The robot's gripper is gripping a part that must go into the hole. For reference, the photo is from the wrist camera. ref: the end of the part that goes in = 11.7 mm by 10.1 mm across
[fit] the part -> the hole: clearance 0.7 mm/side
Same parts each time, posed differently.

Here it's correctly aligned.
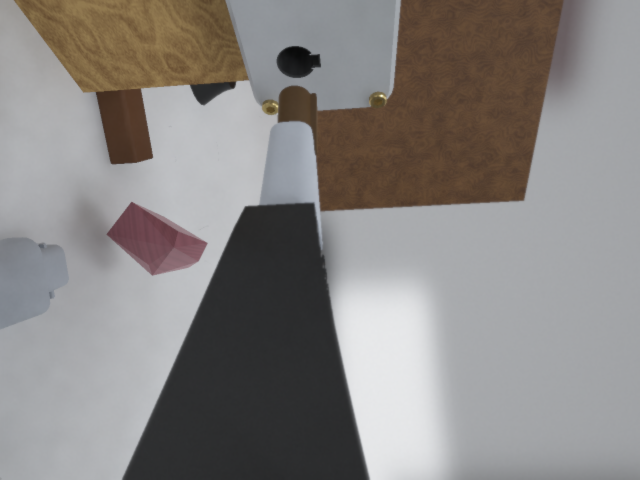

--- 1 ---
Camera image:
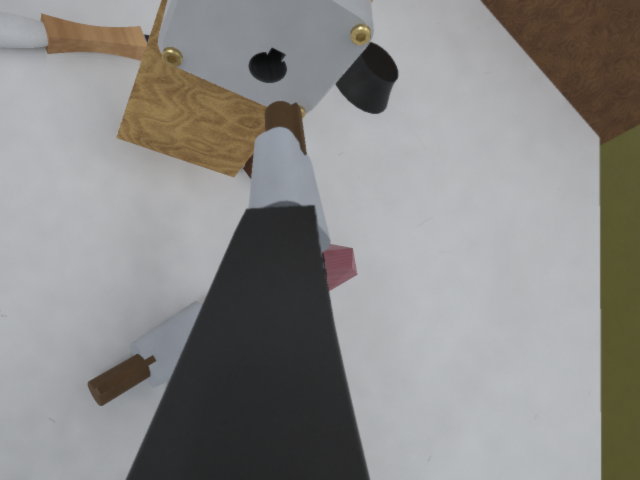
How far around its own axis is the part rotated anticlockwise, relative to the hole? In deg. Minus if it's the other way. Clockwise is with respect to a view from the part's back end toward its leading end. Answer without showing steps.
-32

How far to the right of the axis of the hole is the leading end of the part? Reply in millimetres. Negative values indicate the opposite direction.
+4.9

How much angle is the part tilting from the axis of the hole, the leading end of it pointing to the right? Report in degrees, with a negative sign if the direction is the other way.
-5

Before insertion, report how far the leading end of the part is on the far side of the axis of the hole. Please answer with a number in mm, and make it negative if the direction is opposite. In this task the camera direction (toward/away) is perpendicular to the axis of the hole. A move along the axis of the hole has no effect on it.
+2.6

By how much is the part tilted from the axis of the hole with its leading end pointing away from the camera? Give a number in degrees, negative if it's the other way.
+10

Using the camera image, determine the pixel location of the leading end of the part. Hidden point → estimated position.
(280, 113)

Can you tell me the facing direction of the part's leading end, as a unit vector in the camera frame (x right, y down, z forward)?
[-0.11, -0.80, 0.59]

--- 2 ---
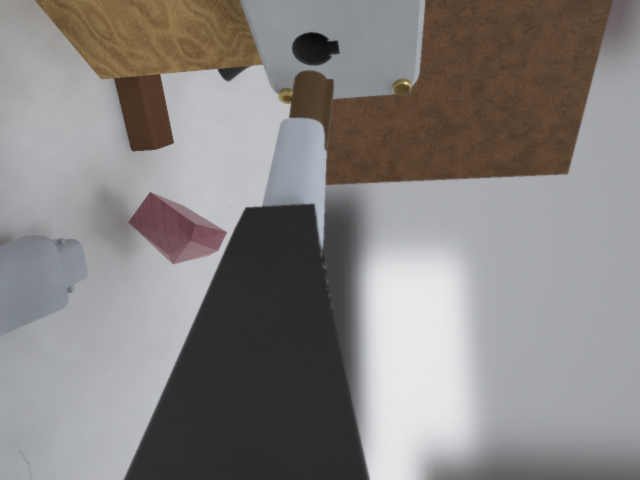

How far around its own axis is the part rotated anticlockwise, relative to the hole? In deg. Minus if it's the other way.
-4

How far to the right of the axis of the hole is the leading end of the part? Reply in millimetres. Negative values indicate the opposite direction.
+0.1

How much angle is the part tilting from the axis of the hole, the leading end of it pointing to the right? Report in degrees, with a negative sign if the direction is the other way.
+3

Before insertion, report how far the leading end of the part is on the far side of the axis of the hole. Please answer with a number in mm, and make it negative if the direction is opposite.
+0.3

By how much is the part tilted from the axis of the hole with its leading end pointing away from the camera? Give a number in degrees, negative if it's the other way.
-6

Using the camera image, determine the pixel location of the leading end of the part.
(311, 81)

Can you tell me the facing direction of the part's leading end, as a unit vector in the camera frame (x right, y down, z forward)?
[0.10, -0.95, 0.29]

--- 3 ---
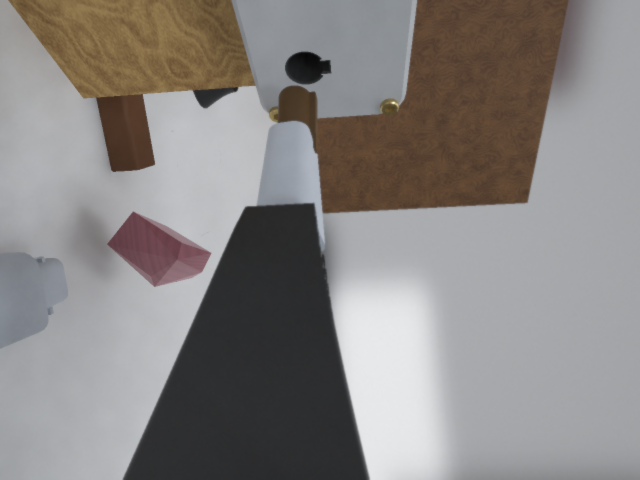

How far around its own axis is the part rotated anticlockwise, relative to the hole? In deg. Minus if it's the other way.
+6

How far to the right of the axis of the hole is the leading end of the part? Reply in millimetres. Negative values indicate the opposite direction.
-3.0

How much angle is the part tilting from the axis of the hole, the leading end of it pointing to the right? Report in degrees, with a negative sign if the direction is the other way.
0

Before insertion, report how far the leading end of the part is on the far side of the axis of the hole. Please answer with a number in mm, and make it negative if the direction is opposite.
+3.3

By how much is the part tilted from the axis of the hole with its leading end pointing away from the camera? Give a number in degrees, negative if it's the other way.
0

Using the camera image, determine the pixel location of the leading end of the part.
(295, 97)

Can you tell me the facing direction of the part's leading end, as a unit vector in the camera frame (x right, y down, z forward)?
[-0.01, -0.89, 0.46]

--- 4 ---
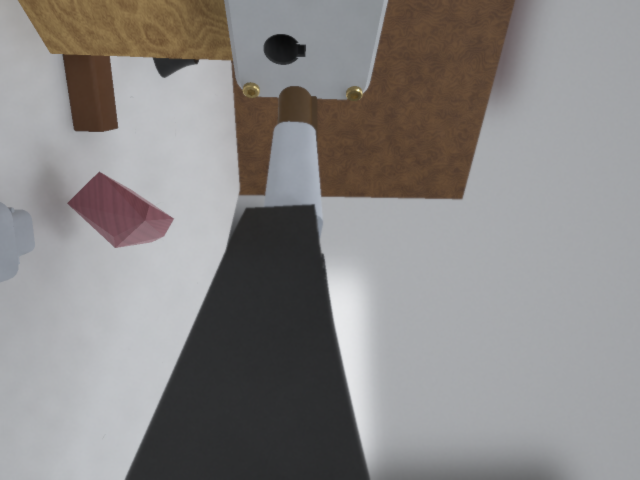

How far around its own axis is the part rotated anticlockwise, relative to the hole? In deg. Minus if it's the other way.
-2

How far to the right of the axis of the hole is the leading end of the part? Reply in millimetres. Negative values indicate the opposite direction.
+4.5

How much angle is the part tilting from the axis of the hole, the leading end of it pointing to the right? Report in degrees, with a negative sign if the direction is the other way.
+1

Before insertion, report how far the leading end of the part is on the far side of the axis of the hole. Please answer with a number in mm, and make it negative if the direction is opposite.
-2.9

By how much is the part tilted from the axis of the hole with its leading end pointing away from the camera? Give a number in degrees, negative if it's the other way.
+2

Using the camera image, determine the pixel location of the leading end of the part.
(295, 97)

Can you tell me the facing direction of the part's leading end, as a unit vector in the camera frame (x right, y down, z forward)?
[-0.01, -0.89, 0.46]

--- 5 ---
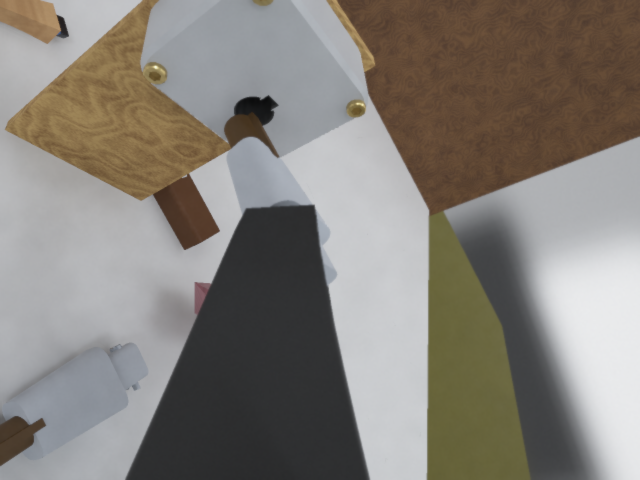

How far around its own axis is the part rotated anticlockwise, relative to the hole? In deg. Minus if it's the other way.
-2

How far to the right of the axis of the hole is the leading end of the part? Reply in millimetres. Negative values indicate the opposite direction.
-4.6

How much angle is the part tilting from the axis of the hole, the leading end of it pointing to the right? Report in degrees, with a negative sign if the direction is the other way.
-17

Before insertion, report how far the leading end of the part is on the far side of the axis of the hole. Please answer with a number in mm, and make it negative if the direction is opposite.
+4.6

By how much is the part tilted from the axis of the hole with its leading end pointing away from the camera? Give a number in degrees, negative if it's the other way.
+12

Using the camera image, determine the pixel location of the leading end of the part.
(239, 127)

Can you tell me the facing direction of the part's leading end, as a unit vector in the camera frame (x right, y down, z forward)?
[-0.39, -0.71, 0.59]

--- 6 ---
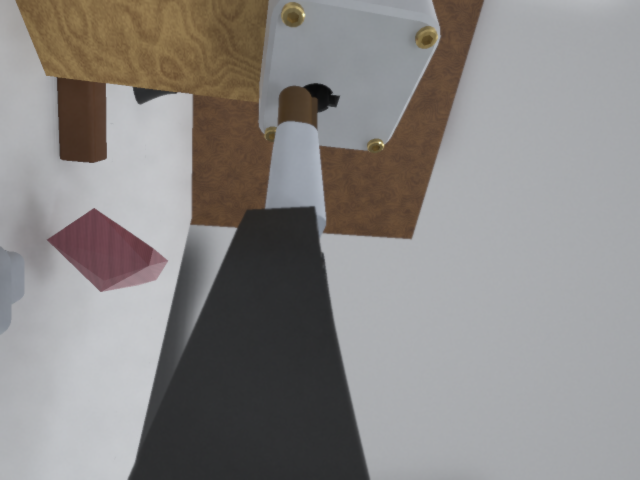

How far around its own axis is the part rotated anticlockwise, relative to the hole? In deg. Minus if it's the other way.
0

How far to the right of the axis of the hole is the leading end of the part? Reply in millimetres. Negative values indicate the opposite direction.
-6.3

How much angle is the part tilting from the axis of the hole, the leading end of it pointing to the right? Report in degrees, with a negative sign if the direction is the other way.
+2

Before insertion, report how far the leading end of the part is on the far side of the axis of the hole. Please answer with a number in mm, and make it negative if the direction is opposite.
-6.8

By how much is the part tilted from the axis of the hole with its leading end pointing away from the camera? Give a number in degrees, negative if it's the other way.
-2

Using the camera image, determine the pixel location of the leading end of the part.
(295, 97)

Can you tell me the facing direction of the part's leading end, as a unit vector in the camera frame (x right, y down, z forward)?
[-0.01, -0.89, 0.46]

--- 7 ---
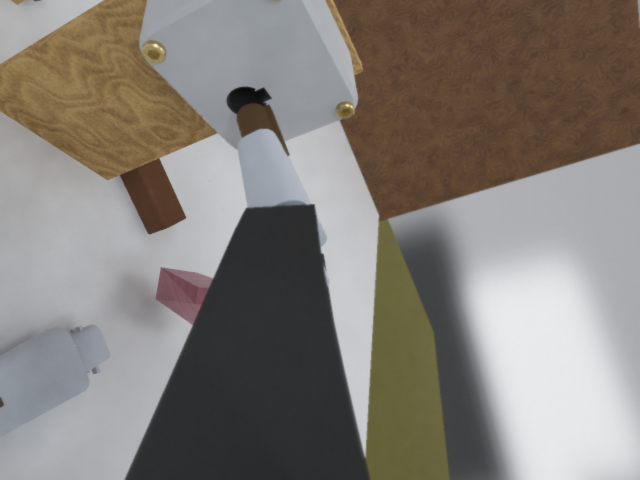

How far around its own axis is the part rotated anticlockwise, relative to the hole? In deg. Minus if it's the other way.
-7

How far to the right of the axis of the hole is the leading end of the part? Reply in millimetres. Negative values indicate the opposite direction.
+1.7

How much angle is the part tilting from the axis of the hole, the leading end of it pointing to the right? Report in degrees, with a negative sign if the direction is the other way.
-12

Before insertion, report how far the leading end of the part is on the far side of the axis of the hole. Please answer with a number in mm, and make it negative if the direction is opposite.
+0.6

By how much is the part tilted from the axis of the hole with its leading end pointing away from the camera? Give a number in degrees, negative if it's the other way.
+8

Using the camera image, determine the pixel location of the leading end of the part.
(252, 116)

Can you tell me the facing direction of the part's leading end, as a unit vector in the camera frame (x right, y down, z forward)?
[-0.30, -0.78, 0.56]
